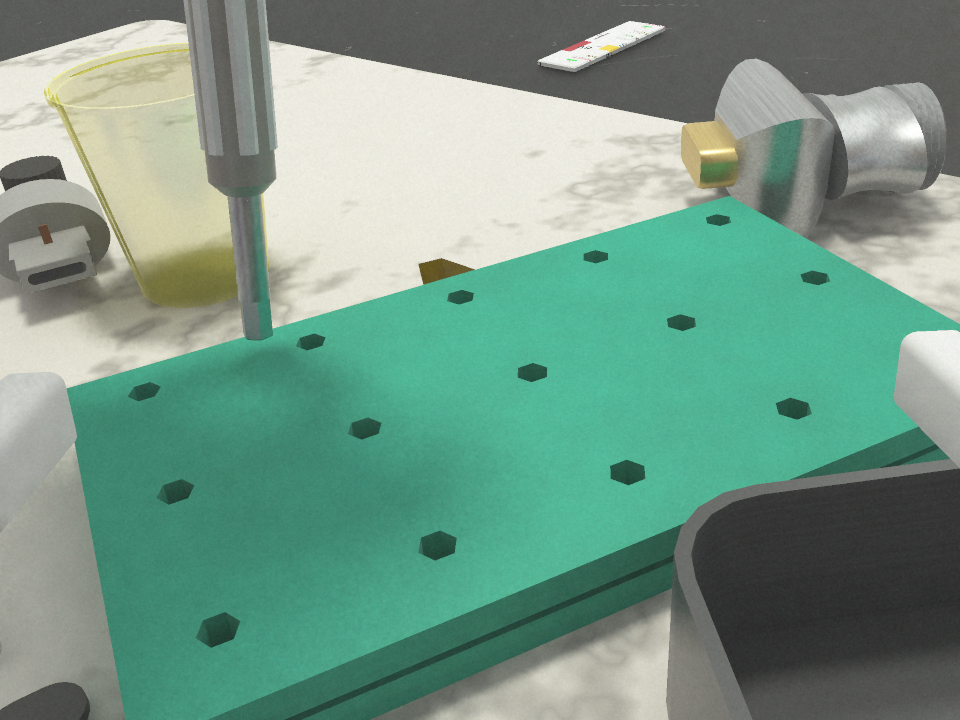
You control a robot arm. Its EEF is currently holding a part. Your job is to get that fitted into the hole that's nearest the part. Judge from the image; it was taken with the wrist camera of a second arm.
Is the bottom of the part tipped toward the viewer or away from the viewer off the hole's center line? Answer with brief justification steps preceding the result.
If it were straight, the part would be seen about 60° from end-on
It's seen about 68° from end-on
Its upper end leans 68 - 60 = 8° away from the viewer, so its bottom points toward the viewer
=> Toward
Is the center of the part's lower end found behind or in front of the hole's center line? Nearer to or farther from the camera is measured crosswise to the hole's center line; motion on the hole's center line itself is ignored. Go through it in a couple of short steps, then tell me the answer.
Bottom at x=258, y=336, hole at x=310, y=341
Gap along the axis ≈ 6.1 mm
Pushed straight in, it lands at x=263, y=356
Its miss has a component of 5.0 px toward the viewer
Scale that way ≈ 2.09 px/mm
Offset = 5.0 / 2.09 = 2.4 mm
=> In front
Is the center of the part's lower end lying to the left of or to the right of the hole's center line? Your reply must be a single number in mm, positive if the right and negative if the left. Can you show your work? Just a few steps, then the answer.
Bottom at x=258, y=336, hole at x=310, y=341
Gap along the axis ≈ 6.1 mm
Pushed straight in, it lands at x=263, y=356
Its miss has a component of 49.7 px to the left
Scale that way ≈ 4.08 px/mm
Offset = 49.7 / 4.08 = 12.2 mm
=> -12.2
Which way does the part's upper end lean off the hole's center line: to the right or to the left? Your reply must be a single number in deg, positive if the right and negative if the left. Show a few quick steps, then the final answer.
Bottom at x=258, y=336
50 mm back along its center line: x=237, y=128
If it were straight, that would be at x=211, y=140
The difference has a component of 27.2 px to the right
At about 4.66 px/mm, that's 27.2 / 4.66 = 5.8 mm
Its upper end leans asin(5.8 / 50) = 7° that way, so its bottom points to the left
=> +7
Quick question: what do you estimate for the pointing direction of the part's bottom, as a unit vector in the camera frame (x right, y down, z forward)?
[0.00, 0.92, 0.40]
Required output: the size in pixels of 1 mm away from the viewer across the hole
2.1
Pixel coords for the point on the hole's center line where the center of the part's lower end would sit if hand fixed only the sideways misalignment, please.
x=306, y=321
